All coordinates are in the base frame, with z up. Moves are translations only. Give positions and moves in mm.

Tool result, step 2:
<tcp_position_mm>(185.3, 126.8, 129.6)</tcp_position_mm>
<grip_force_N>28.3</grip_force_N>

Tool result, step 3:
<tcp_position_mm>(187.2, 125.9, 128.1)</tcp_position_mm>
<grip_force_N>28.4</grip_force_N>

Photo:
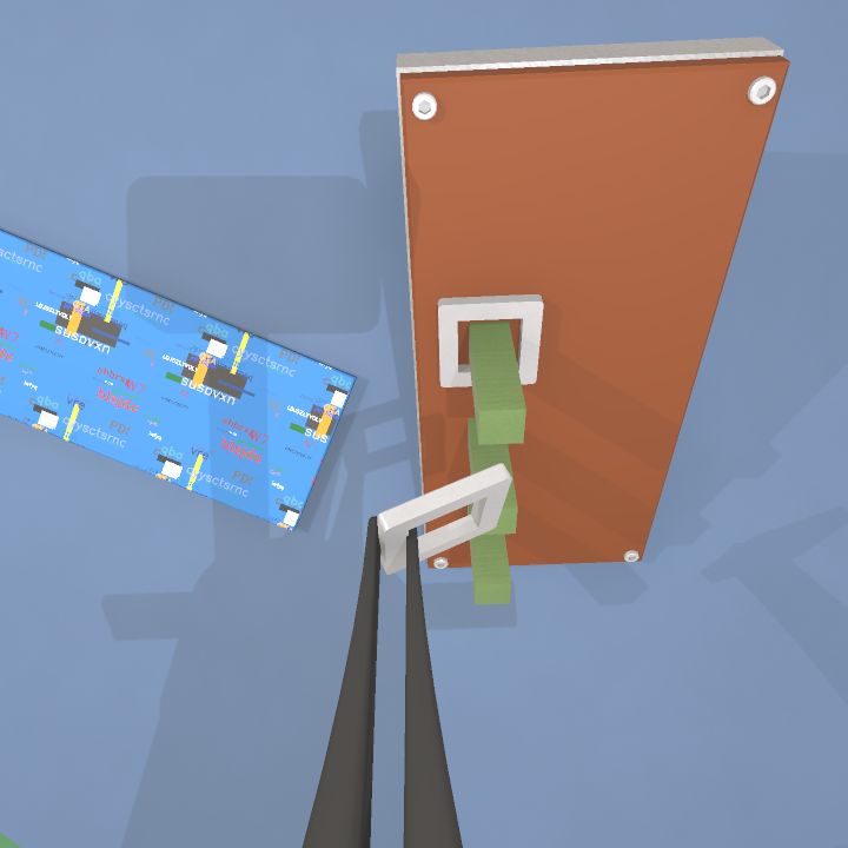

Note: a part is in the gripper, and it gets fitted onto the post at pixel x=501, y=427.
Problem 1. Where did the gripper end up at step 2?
(185.3, 126.8, 129.6)
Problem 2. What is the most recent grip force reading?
28.4 N
